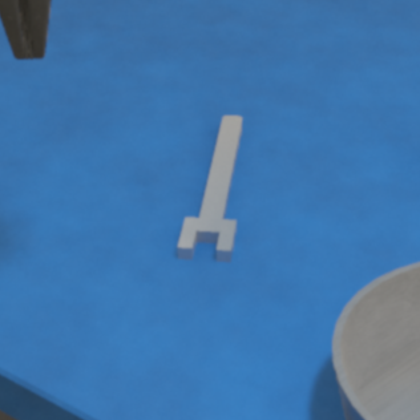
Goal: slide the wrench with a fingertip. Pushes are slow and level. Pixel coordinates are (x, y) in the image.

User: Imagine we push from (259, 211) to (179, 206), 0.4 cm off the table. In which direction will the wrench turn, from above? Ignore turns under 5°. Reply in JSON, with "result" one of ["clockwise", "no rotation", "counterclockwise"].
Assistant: {"result": "clockwise"}
